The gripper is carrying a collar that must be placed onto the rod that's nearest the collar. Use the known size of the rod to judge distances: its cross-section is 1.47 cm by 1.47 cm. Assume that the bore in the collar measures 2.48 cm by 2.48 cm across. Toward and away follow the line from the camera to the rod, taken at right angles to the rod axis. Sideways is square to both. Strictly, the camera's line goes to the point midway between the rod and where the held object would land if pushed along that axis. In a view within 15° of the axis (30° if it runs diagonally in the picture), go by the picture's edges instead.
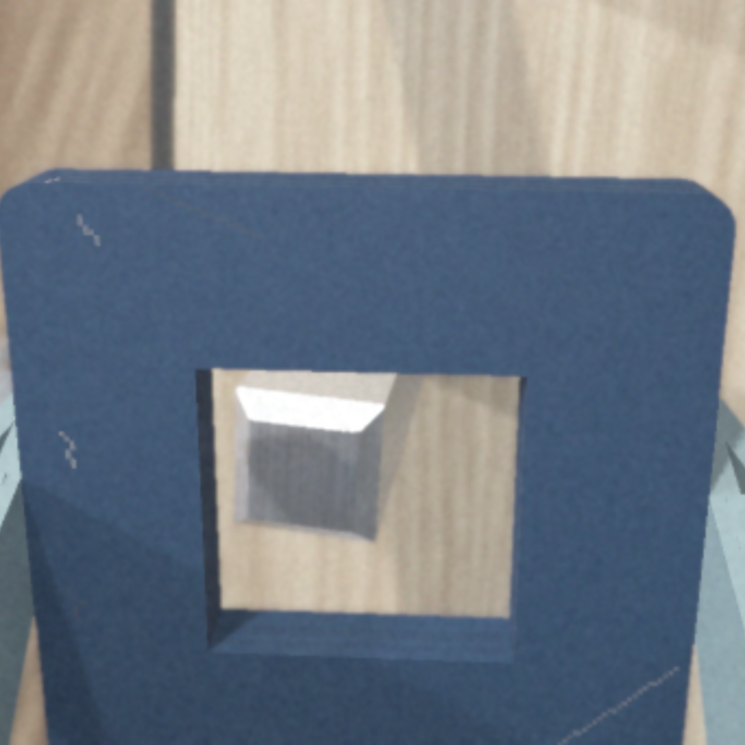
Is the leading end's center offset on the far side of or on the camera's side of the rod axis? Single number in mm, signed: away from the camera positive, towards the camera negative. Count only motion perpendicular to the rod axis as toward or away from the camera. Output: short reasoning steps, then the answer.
Leading end at [364, 483], rod at [301, 476]
Gap along the axis ≈ 10.2 mm
Pushed straight on, it lands at [383, 430]
Its miss has a component of 75.4 px towards the camera
Scale that way ≈ 9.48 px/mm
Offset = 75.4 / 9.48 = 8.0 mm
Answer: -8.0
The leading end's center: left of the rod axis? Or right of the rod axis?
right
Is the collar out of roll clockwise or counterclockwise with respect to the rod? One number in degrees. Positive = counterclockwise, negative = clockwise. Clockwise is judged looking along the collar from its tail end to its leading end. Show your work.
Across its leading end, its midline runs from [51, 474] to [686, 492]
Matched to the rod, that would run from [50, 460] to [684, 506]
So it's rolled about 3° counterclockwise
Answer: 3
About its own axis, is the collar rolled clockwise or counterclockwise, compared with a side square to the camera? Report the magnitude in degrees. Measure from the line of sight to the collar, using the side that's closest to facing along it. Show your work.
Across its leading end, its midline runs from [51, 474] to [686, 492]
Square to the camera, that would run from [50, 443] to [681, 523]
So it's rolled about 6° counterclockwise
Answer: 6 degrees counterclockwise
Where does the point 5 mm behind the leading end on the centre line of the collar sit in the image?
[360, 517]
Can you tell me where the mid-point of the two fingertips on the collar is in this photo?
[368, 401]
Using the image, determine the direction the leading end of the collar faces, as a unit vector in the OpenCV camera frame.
[0.04, -0.24, 0.97]
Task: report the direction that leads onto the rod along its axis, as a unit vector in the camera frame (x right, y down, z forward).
[0.15, -0.21, 0.97]
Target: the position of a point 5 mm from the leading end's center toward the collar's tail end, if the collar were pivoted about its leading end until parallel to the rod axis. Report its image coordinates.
[353, 514]
